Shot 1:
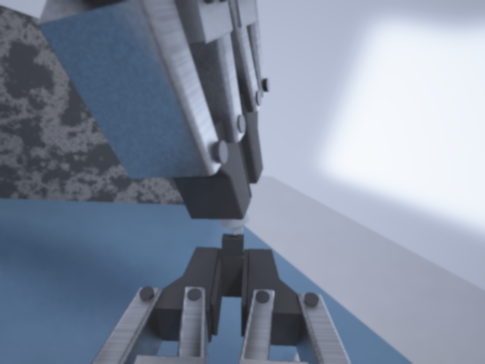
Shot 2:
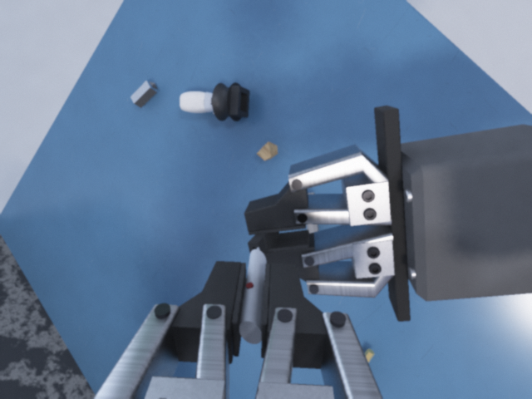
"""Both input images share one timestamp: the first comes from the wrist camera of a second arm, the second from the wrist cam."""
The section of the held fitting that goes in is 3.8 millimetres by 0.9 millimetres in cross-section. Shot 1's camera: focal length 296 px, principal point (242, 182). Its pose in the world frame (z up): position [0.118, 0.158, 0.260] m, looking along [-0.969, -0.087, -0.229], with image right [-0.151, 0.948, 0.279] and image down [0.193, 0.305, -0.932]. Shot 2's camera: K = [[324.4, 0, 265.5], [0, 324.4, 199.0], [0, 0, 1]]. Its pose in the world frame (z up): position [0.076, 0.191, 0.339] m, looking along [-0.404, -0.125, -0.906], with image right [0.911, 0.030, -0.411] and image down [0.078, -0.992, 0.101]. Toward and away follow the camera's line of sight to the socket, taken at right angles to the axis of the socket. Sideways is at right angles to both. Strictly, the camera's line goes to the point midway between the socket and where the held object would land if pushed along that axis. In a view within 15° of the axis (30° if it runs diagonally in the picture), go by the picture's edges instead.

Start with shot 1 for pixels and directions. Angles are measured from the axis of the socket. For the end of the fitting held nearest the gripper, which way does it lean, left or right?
left
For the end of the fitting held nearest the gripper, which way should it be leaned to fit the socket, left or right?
right
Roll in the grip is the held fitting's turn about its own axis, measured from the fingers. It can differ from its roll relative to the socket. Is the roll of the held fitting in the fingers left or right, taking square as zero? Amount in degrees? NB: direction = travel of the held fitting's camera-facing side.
Hard to tell from this view: probably between 4° left and 27° right. I'd look again from closer, or from another side.
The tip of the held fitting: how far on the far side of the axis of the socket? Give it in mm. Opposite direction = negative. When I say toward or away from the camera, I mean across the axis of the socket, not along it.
-4.2
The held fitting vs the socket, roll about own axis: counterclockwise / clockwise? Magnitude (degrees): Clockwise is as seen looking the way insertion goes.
Hard to tell from this view: somewhere between 11° clockwise and 20° counterclockwise. I'd look again from closer, or from another side.
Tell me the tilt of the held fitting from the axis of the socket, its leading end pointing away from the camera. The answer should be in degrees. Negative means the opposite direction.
18
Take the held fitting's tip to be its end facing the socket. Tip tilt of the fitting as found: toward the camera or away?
As found, the tip is tilted 18° away from the camera.
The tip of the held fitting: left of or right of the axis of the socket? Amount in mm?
1.9 mm right
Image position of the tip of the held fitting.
(238, 233)
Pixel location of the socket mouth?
(233, 236)
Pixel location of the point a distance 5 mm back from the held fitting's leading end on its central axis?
(235, 222)
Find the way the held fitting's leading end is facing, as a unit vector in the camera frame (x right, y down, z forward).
[0.18, 0.85, 0.50]
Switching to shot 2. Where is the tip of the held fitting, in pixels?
(259, 250)
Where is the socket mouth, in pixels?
(254, 251)
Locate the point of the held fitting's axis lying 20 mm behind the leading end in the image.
(255, 285)
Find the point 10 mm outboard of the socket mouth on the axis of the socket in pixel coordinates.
(244, 263)
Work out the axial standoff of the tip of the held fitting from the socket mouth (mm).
3.0
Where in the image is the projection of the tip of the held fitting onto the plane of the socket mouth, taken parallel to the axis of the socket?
(261, 247)
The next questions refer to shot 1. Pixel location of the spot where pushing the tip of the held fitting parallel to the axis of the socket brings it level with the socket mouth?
(238, 241)
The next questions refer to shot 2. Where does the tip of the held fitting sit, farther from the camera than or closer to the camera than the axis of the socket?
Closer
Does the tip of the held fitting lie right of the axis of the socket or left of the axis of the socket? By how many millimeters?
1.4 mm right
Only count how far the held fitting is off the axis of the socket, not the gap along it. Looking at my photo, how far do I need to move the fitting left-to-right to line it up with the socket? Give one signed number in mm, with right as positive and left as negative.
-1.4 mm
